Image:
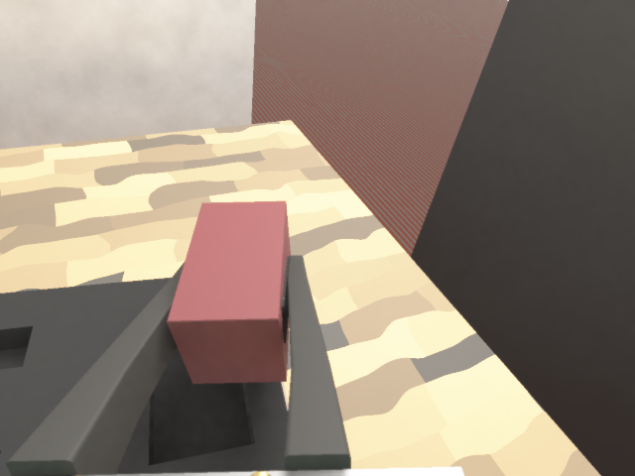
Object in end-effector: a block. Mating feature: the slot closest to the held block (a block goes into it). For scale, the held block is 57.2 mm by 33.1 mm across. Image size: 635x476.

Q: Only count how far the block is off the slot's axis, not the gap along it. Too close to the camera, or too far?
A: Too far.

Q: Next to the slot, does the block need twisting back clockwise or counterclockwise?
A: counterclockwise

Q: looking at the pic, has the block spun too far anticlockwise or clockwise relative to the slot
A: clockwise

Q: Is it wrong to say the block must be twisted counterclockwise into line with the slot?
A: No

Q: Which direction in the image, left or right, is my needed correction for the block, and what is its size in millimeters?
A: Left, 19.5 mm

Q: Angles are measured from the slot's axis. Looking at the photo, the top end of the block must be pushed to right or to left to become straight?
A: right

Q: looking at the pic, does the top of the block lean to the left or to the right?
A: left

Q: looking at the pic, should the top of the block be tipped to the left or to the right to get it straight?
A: right
